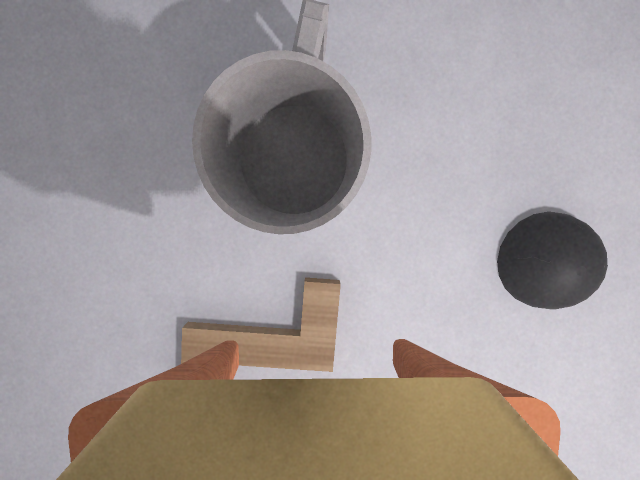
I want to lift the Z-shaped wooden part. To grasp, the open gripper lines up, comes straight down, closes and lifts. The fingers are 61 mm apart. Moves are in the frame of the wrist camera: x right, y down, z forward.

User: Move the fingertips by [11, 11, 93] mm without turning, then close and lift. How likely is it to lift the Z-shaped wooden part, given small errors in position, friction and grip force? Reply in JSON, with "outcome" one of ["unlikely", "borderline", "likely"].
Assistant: {"outcome": "unlikely"}

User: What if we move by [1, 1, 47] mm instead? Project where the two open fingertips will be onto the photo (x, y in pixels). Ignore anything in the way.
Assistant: [261, 326] and [377, 326]

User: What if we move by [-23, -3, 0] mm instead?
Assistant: [180, 346] and [335, 344]

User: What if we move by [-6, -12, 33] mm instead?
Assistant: [241, 308] and [366, 307]

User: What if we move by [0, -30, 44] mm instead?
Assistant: [258, 269] and [375, 268]
